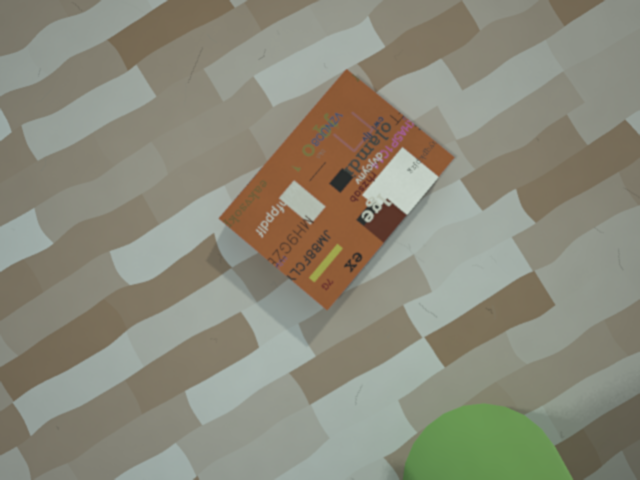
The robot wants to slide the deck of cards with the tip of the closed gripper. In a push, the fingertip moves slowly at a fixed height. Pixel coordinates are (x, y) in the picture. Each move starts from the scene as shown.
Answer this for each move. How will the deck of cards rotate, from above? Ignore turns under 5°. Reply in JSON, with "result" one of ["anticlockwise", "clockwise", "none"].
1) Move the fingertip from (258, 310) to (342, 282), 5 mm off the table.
{"result": "anticlockwise"}
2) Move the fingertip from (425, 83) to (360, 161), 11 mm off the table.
{"result": "none"}
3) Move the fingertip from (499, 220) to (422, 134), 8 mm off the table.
{"result": "anticlockwise"}
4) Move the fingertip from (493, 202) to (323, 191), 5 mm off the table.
{"result": "anticlockwise"}
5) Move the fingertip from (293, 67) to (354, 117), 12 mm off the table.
{"result": "clockwise"}
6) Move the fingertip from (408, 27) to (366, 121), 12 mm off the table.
{"result": "none"}
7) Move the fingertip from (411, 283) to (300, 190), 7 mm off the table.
{"result": "clockwise"}
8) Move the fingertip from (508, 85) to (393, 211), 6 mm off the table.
{"result": "clockwise"}
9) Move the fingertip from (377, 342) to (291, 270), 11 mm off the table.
{"result": "clockwise"}
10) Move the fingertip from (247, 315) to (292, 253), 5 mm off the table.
{"result": "none"}
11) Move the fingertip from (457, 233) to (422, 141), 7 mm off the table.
{"result": "anticlockwise"}
